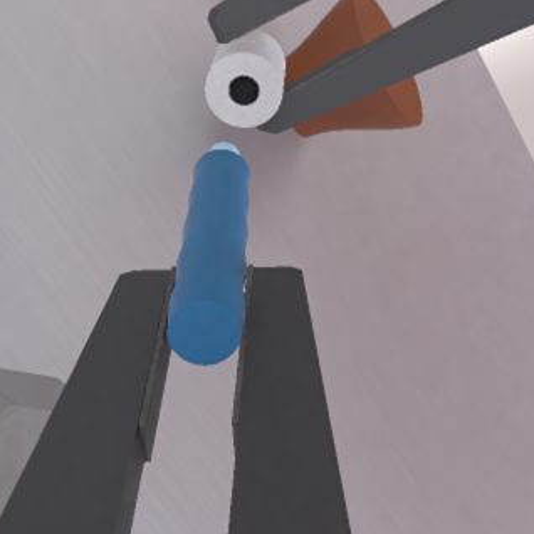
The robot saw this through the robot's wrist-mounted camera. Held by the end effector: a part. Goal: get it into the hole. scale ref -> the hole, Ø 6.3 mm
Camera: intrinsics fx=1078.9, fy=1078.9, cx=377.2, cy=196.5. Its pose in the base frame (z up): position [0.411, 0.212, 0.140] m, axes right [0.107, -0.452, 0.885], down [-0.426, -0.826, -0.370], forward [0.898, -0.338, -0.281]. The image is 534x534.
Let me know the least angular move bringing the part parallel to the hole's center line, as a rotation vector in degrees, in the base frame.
[0, -2, -1]
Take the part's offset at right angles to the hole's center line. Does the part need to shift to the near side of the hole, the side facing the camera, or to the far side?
near
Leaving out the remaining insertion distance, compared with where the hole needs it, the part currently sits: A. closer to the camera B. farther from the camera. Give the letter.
B
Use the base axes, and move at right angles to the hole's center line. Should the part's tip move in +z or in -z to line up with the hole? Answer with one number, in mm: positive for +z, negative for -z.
+2
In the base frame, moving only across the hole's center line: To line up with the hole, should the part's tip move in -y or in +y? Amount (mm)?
1 mm +y
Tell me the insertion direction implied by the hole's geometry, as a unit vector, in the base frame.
[0.98, 0.00, -0.18]
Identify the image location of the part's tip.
(223, 156)
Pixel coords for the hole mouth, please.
(243, 90)
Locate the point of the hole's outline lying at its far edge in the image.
(240, 104)
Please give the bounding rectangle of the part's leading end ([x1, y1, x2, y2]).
[207, 141, 239, 171]
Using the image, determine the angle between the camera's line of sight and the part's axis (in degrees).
19
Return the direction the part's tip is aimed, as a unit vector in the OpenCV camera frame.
[-0.10, -0.36, 0.93]
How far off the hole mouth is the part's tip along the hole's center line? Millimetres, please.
39 mm
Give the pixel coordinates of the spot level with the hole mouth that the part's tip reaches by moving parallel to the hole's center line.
(238, 98)
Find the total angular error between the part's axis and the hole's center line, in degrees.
2
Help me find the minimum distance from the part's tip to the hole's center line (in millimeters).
2
